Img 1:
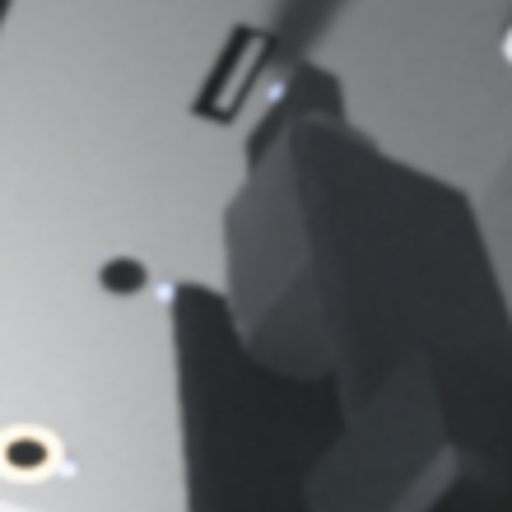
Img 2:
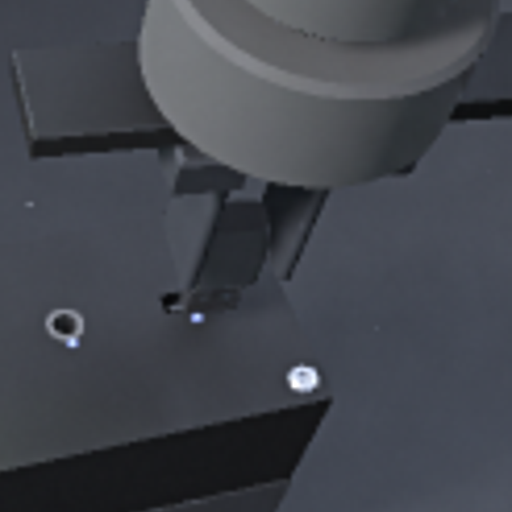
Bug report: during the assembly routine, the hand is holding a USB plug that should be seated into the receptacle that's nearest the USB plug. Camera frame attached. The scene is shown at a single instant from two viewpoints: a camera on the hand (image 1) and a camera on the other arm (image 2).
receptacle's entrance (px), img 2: [188, 299]
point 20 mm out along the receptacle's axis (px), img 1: [250, 198]
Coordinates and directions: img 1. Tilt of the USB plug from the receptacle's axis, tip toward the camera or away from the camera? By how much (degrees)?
1° away
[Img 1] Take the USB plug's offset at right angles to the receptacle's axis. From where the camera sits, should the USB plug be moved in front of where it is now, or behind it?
in front
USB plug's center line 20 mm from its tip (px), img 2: [224, 248]
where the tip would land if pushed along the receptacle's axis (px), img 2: [203, 317]
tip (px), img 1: [291, 108]
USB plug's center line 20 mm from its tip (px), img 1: [308, 238]
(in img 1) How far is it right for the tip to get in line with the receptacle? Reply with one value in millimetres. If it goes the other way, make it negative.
-5.5
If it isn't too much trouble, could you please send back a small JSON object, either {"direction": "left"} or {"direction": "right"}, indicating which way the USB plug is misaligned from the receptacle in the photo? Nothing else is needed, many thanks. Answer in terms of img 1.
{"direction": "right"}
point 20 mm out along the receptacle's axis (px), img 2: [206, 246]
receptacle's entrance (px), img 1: [233, 75]
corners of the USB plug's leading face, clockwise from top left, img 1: [304, 57], [341, 76], [279, 158], [243, 140]
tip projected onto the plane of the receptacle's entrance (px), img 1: [286, 80]
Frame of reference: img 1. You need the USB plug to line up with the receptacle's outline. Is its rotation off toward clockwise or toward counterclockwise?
It's off toward clockwise.
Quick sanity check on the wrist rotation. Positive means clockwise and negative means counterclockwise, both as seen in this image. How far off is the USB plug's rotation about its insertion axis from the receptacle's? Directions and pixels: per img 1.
6°
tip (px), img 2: [207, 304]
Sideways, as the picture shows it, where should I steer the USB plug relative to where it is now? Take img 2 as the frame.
Further left
